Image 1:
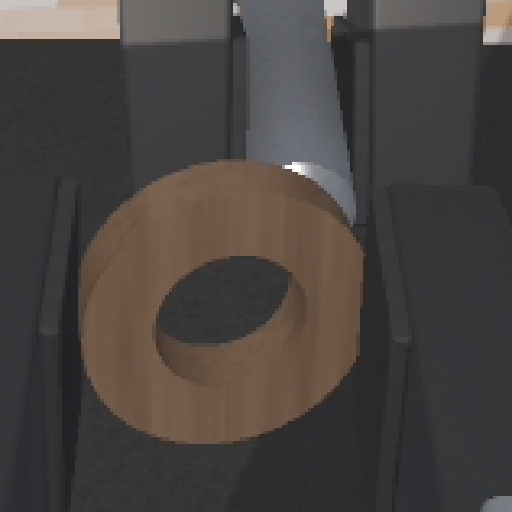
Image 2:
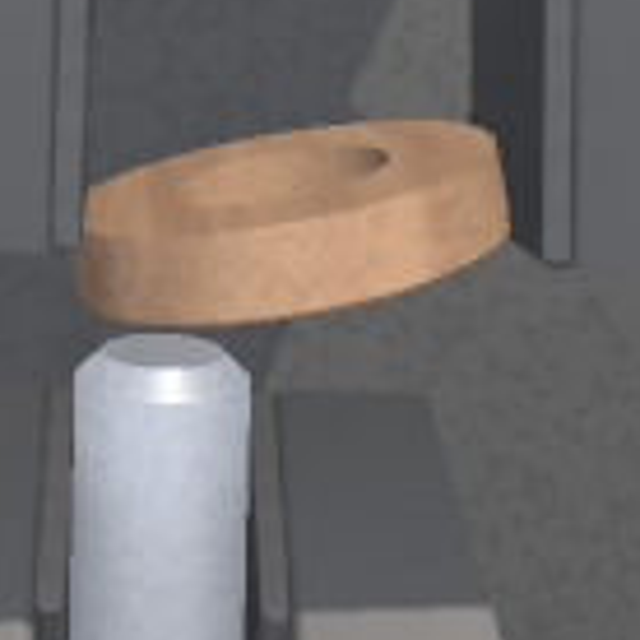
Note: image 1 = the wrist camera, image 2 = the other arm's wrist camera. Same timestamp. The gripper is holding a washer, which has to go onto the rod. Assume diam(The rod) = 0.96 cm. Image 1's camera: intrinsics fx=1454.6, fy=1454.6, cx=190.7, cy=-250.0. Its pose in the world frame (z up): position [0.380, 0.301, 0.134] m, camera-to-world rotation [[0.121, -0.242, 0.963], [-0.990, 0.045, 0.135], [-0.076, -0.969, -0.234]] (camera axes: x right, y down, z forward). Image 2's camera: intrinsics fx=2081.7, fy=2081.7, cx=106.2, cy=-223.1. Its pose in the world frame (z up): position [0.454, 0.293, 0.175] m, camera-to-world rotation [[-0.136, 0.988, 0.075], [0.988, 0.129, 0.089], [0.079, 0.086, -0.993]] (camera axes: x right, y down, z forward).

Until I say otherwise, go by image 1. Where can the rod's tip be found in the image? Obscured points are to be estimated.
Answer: (302, 220)

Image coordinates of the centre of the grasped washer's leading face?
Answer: (218, 283)

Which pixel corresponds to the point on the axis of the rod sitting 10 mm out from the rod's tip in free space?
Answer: (310, 298)

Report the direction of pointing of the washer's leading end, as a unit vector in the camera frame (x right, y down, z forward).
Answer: [-0.20, -0.31, 0.93]

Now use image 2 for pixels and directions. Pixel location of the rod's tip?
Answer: (163, 350)

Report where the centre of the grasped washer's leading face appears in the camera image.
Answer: (293, 259)

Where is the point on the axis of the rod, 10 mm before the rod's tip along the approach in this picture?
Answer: (168, 167)

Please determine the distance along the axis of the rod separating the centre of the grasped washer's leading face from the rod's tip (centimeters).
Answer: 0.44 cm

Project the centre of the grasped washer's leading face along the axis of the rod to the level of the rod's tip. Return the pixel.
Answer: (291, 338)

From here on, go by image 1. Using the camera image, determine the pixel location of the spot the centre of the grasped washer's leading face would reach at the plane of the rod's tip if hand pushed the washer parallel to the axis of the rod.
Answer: (217, 249)

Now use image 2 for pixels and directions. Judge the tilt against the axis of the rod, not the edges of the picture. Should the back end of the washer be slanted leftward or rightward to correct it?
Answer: It should be slanted rightward.

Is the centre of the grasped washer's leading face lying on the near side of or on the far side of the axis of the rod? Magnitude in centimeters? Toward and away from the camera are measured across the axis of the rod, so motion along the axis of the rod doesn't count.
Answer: far side, 0.35 cm

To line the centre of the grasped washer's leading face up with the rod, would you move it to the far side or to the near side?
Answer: near side

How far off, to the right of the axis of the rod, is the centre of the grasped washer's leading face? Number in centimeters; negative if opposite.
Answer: +0.70
